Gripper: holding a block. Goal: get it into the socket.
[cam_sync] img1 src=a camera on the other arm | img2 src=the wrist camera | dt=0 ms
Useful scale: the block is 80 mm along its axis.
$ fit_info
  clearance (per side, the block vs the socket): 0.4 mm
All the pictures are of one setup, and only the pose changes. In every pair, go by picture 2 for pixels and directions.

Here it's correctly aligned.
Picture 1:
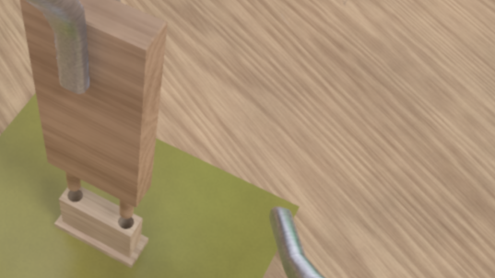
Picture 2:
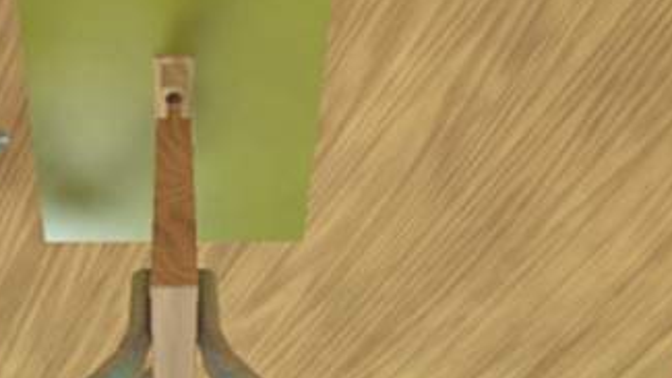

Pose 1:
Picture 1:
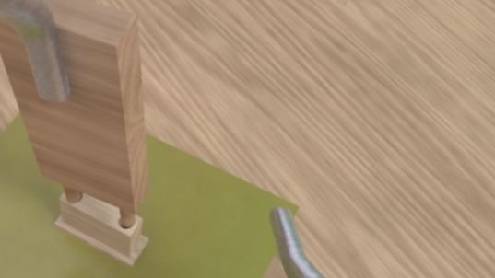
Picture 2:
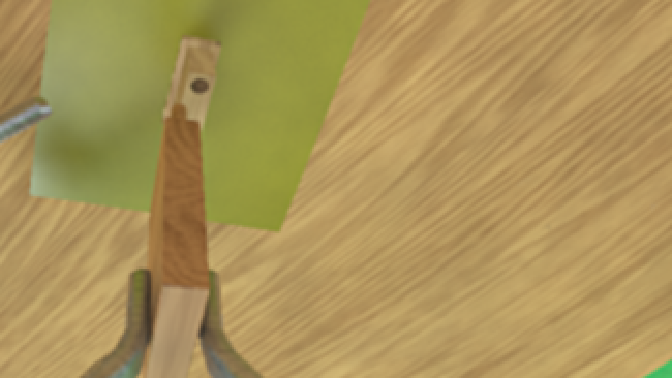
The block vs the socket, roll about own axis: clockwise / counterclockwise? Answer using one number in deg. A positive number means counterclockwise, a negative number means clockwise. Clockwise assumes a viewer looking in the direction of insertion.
3
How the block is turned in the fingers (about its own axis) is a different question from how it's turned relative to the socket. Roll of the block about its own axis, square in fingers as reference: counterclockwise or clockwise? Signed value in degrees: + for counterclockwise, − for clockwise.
-9
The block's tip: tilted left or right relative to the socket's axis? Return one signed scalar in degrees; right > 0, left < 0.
0
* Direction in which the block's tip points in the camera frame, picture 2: [0.00, -0.64, 0.76]

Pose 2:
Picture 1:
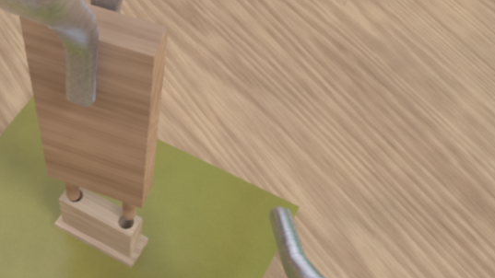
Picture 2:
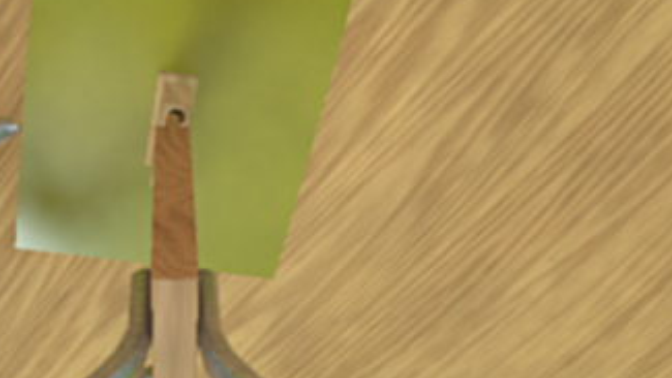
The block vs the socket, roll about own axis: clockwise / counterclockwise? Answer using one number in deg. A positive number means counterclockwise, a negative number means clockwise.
9
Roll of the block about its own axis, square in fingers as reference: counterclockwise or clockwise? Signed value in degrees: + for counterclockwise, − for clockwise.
0
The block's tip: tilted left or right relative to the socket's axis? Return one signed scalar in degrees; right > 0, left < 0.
0
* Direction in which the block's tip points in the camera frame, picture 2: [-0.01, -0.60, 0.80]

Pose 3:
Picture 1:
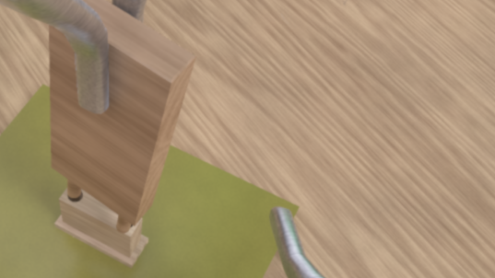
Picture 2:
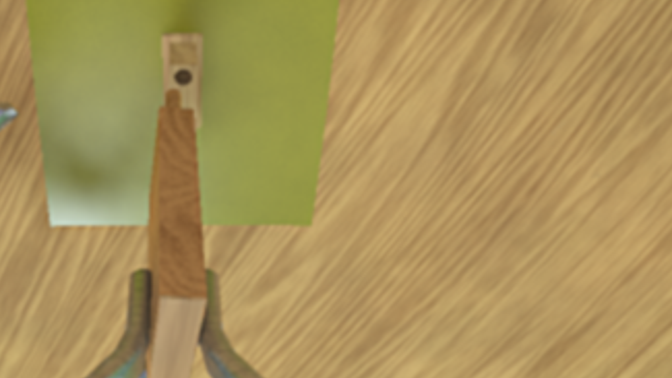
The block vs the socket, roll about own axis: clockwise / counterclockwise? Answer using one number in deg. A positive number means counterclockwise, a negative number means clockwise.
-6
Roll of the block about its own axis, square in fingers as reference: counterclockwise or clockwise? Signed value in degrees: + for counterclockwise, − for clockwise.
-6
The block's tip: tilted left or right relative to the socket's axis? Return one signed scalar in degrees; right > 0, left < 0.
-1
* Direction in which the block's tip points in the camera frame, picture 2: [-0.02, -0.71, 0.71]

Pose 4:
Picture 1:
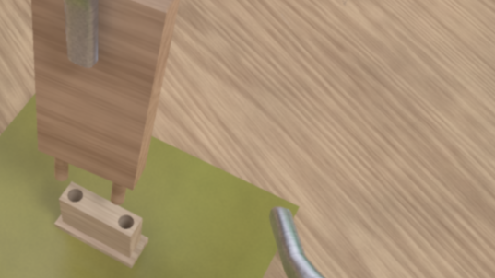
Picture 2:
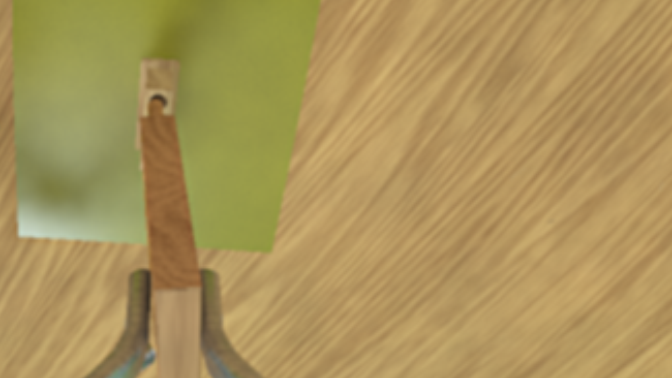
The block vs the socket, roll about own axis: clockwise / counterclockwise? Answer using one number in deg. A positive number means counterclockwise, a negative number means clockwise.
6
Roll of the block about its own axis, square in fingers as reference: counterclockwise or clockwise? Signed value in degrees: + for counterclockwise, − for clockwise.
1
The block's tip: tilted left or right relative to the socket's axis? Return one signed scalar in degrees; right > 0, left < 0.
-4
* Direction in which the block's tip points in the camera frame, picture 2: [-0.08, -0.66, 0.75]
